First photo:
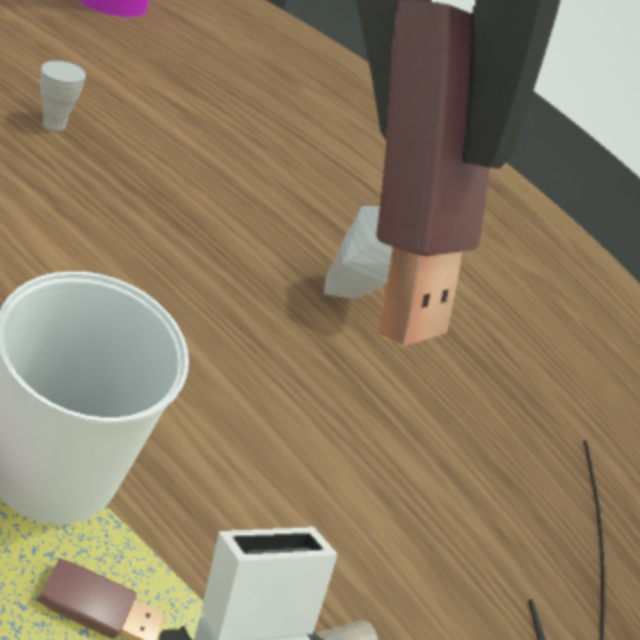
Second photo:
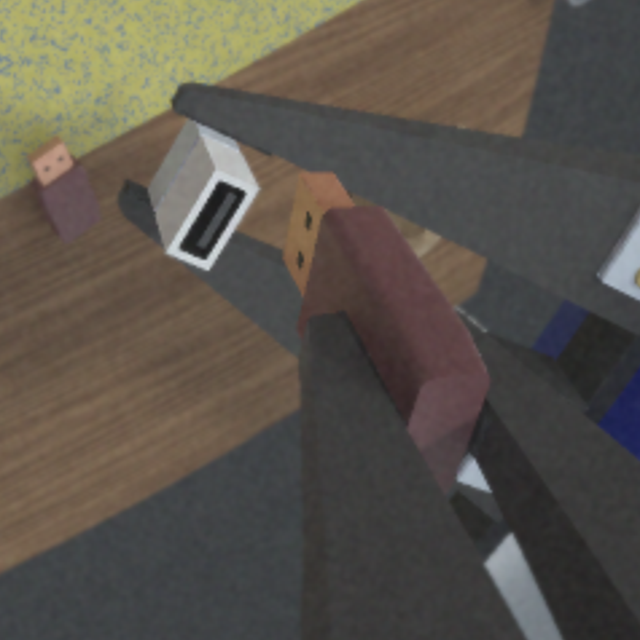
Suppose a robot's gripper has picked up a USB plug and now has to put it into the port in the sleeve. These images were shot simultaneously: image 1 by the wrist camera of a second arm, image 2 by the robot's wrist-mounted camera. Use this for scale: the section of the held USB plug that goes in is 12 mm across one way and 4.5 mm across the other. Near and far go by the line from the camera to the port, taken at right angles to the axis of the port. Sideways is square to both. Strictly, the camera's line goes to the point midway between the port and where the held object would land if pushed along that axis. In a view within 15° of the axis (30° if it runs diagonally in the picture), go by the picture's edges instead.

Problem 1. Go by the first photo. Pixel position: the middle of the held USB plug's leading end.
(413, 334)

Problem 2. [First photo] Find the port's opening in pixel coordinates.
(278, 543)

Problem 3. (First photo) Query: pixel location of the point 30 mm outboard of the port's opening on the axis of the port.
(322, 322)

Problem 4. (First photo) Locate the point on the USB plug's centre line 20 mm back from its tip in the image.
(437, 182)

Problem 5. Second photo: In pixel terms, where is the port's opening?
(212, 221)

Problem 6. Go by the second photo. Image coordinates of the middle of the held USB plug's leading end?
(307, 215)

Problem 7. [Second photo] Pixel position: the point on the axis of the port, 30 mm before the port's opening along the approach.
(252, 327)

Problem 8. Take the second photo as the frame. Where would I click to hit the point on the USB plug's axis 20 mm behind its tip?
(363, 311)

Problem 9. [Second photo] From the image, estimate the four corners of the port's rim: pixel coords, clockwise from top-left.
(219, 179), (248, 192), (205, 261), (176, 249)

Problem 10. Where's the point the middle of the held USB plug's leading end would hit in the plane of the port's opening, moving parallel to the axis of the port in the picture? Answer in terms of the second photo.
(257, 127)

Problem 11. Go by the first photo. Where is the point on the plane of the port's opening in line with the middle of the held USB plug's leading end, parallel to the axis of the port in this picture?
(367, 532)

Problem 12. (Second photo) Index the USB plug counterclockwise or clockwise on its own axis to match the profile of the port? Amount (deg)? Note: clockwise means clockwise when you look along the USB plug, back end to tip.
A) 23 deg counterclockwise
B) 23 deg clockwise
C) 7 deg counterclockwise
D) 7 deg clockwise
B

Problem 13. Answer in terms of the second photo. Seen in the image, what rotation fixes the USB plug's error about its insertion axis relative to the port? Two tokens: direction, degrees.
clockwise 23

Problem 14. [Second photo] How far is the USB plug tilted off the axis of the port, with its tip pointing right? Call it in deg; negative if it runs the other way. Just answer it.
-1

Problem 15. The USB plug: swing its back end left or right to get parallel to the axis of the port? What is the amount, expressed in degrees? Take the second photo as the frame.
1 deg left

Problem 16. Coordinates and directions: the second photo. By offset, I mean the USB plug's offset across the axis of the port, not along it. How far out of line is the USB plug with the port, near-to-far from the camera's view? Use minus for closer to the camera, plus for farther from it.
-10.6 mm

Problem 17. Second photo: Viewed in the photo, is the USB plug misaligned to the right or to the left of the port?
Right

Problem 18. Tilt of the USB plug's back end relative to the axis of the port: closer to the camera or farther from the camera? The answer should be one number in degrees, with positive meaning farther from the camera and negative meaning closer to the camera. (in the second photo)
+6

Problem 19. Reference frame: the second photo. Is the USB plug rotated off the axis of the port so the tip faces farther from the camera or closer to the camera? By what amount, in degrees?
6 deg closer
